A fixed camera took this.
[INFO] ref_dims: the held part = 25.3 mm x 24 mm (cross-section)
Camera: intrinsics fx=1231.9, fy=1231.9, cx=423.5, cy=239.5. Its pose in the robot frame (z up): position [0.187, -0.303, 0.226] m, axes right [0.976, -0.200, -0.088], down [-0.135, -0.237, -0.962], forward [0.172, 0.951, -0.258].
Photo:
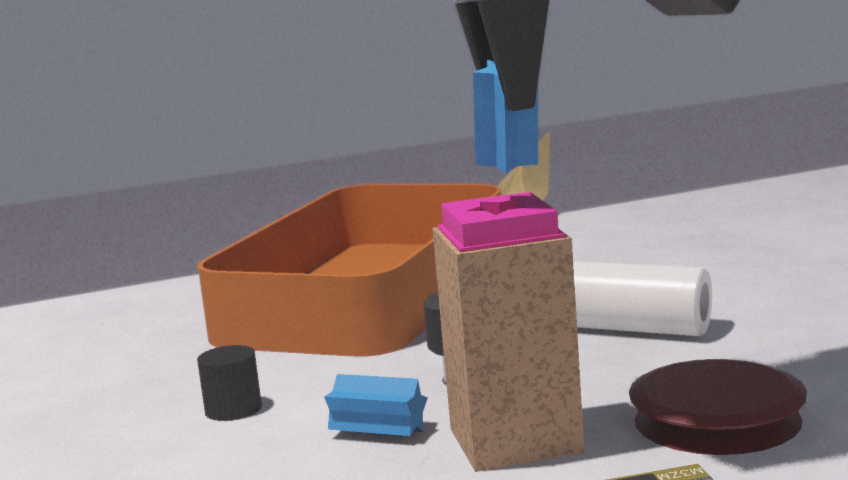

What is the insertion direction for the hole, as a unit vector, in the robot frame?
[0.00, 0.00, -1.00]

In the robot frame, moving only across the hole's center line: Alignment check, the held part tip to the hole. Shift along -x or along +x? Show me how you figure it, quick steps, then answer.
Move right ≈ -5.2 mm, along [0.97, -0.25, 0.00]
Move farther from the camera ≈ -6.1 mm, along [0.25, 0.97, 0.00]
x: -5.2 × 0.97 + -6.1 × 0.25 = -6.6 mm
=> -x

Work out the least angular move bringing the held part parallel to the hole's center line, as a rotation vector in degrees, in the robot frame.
[-11, 0, 0]

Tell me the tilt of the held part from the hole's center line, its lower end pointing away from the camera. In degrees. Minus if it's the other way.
11

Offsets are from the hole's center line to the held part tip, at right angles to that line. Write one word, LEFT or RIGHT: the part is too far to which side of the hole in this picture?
RIGHT

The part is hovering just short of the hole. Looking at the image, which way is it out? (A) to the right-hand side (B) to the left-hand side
A

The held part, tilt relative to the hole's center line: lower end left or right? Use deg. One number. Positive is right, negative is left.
-3

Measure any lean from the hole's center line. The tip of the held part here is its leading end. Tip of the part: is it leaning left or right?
Left.

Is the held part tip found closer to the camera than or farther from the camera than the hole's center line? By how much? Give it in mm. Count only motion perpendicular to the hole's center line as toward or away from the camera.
6.1 mm farther

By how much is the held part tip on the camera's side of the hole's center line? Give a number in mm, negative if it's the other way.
-6.1

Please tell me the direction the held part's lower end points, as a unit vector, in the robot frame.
[0.00, 0.19, -0.98]

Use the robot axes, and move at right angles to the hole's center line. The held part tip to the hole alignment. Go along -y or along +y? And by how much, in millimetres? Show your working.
Move right ≈ -5.2 mm, along [0.97, -0.25, 0.00]
Move farther from the camera ≈ -6.1 mm, along [0.25, 0.97, 0.00]
y: -5.2 × -0.25 + -6.1 × 0.97 = -4.6 mm
=> 4.6 mm -y
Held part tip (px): (507, 160)
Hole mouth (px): (497, 206)
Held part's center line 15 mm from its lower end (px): (506, 126)

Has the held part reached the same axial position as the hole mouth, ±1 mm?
No
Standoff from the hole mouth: 17.3 mm
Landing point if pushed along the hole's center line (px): (510, 202)
